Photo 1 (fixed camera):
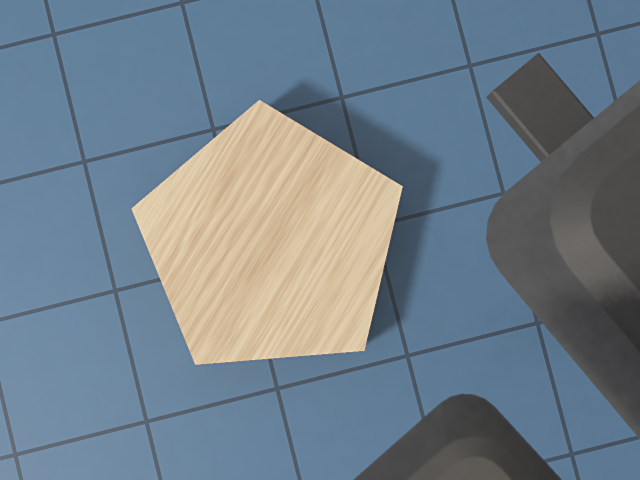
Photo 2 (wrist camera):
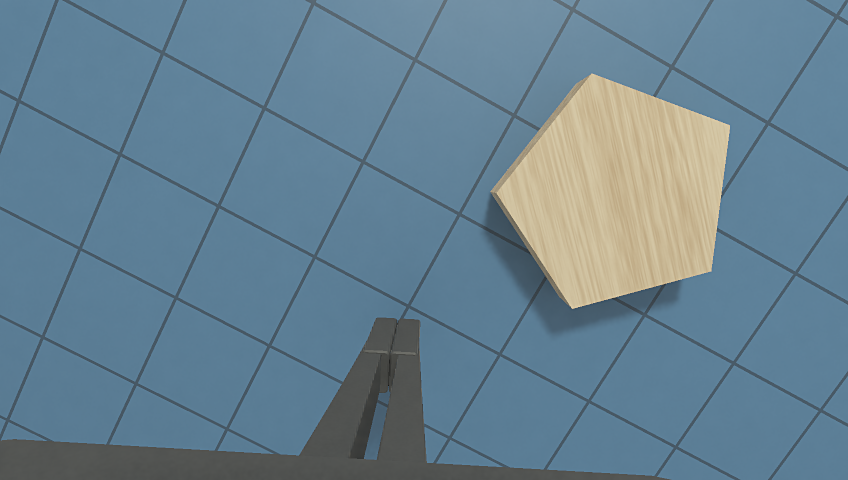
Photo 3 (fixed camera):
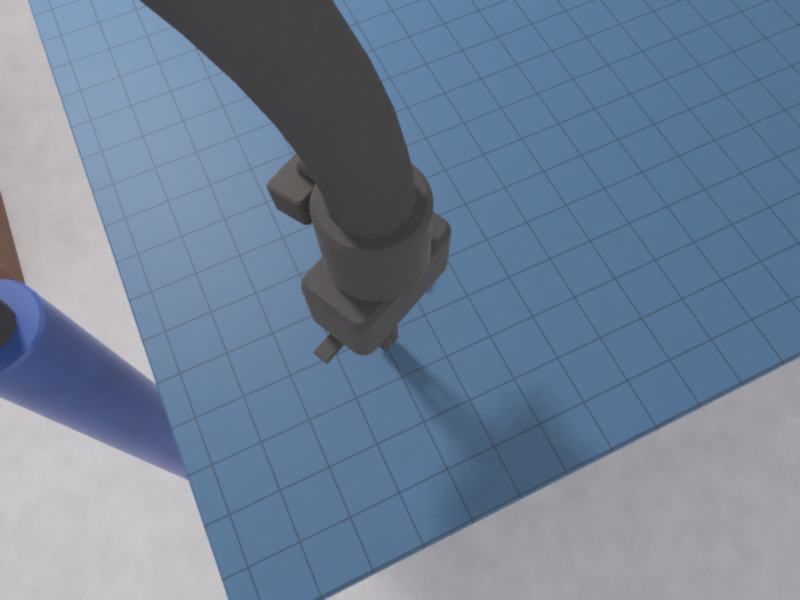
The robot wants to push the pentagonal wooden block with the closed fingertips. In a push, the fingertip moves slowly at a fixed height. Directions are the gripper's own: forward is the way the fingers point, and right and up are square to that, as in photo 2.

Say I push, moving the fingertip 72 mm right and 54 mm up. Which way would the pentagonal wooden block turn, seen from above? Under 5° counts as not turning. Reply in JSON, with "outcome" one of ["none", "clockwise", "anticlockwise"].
{"outcome": "none"}
